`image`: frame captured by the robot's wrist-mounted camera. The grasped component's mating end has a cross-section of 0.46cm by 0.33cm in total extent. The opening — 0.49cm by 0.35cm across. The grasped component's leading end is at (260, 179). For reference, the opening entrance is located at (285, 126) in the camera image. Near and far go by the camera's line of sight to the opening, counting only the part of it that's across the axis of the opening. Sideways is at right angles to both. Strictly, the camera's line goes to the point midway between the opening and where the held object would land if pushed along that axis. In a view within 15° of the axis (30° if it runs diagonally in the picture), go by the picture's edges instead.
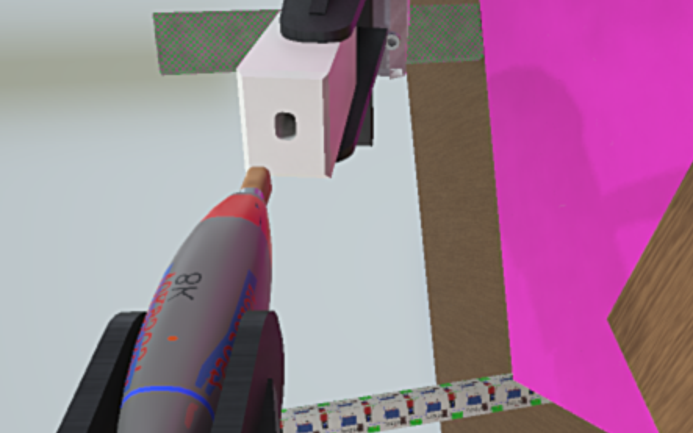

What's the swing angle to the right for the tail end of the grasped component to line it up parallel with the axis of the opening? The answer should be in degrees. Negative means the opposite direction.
-3
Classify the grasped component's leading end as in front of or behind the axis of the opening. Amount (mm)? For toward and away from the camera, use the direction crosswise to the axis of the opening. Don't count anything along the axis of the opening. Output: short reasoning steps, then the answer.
Tip at (260, 179), opening at (285, 126)
Gap along the axis ≈ 18.9 mm
Pushed straight in, it lands at (281, 132)
Its miss has a component of 7.3 px away from the viewer
Scale that way ≈ 5.6 px/mm
Offset = 7.3 / 5.6 = 1.3 mm
Final answer: 1.3 mm behind
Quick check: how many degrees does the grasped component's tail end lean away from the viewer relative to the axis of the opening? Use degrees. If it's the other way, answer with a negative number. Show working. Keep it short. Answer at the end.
If it were straight, the grasped component would be seen about 27° from end-on
It's seen about 31° from end-on
Its tail end leans 31 - 27 = 4° away from the viewer, so its tip points toward the viewer
Final answer: 4
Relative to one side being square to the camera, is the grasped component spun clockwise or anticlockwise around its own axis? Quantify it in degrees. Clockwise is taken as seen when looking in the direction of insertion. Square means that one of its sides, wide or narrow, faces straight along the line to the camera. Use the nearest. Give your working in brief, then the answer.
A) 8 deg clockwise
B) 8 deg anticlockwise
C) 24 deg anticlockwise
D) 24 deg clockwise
Across its tip, its midline runs from (248, 180) to (271, 179)
Square to the camera, that would run from (248, 175) to (271, 183)
So it's rolled about 24° anticlockwise
Final answer: C
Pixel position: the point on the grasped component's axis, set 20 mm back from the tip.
(231, 260)
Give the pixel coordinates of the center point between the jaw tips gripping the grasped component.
(209, 328)
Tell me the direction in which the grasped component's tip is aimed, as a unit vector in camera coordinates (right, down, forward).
[-0.01, -0.58, 0.81]
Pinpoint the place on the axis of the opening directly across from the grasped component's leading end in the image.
(264, 172)
